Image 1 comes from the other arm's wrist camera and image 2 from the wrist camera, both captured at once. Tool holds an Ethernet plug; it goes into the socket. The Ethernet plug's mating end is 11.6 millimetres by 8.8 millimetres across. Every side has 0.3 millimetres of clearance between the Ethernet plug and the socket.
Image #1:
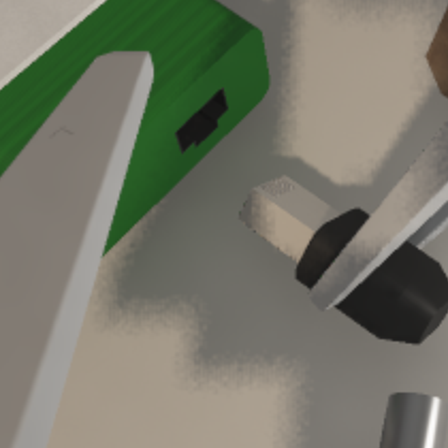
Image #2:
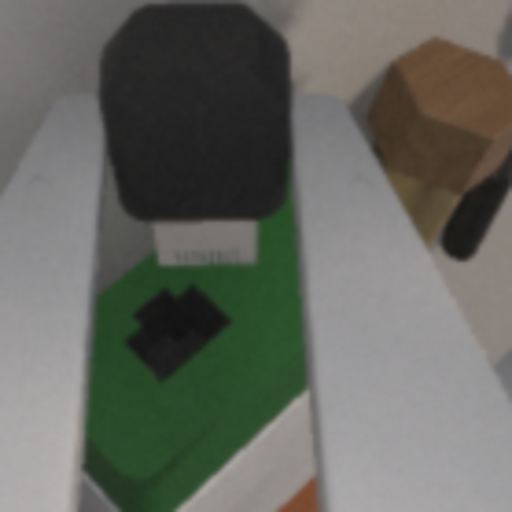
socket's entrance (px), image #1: (202,120)
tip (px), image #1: (261,195)
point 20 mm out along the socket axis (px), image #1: (282,177)
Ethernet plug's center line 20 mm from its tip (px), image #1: (348,256)
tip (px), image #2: (208,240)
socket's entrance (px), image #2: (178,331)
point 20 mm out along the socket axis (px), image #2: (175,264)
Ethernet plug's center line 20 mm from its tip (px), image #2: (201,151)
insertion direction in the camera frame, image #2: [0.00, 0.51, 0.86]
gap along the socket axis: 19 mm
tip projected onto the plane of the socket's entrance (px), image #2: (206,308)
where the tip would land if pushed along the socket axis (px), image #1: (183,138)
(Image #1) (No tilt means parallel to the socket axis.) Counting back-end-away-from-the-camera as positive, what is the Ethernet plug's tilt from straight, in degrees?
2 degrees
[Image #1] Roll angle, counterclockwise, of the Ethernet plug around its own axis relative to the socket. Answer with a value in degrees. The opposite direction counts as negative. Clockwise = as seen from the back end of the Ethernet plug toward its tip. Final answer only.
-43
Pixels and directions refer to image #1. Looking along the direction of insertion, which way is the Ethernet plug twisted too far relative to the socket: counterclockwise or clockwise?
clockwise
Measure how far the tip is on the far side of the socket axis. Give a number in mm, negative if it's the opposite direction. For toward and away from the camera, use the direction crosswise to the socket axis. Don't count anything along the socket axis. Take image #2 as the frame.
+3
